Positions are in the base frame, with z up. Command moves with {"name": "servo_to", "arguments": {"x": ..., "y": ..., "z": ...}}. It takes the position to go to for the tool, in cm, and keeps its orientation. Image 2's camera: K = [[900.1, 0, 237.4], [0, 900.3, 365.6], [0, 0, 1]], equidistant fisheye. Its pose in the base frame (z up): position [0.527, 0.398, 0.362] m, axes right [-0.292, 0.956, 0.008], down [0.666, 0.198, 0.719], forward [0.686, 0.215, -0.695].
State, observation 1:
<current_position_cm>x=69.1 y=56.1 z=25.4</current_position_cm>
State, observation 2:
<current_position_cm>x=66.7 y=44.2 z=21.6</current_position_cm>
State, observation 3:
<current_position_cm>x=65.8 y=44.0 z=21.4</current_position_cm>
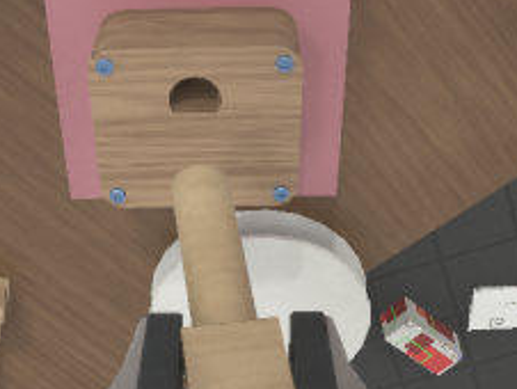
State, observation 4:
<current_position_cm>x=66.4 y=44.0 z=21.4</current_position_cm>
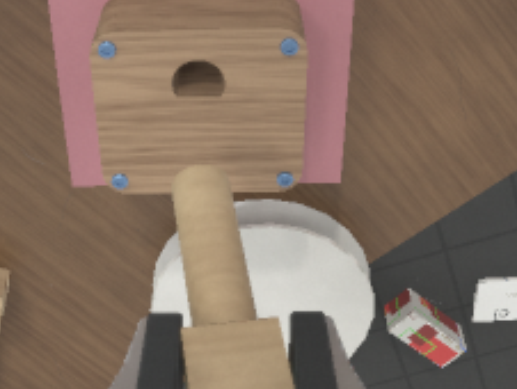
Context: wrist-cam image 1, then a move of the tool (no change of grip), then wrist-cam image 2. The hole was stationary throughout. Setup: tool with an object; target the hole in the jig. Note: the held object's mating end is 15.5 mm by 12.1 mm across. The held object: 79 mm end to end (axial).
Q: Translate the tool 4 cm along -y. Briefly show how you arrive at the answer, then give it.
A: Now at x=66.4 y=44.0 z=21.4
Move by x=0.0 y=-4.0 z=0.0
x: 66.4 + 0.0 = 66.4
y: 44.0 - 4.0 = 40.0
z: 21.4 + 0.0 = 21.4
So: {"name": "servo_to", "arguments": {"x": 66.4, "y": 40.0, "z": 21.4}}
